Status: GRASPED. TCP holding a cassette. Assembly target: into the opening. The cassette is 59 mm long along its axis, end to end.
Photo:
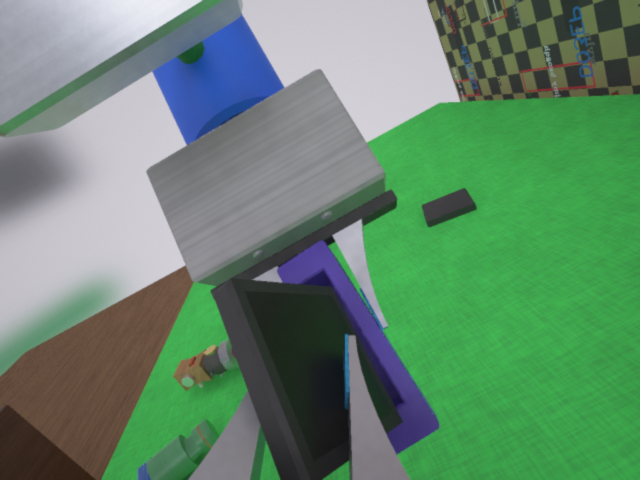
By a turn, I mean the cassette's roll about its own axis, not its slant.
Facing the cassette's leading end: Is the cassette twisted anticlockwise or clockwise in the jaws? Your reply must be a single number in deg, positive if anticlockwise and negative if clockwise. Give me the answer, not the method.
-33.0
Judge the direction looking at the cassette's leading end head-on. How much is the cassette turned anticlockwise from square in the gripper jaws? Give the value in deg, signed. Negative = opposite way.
-33.0
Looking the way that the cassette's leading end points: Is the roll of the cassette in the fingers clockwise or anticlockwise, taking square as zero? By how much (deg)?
Anticlockwise, 33.0 degrees
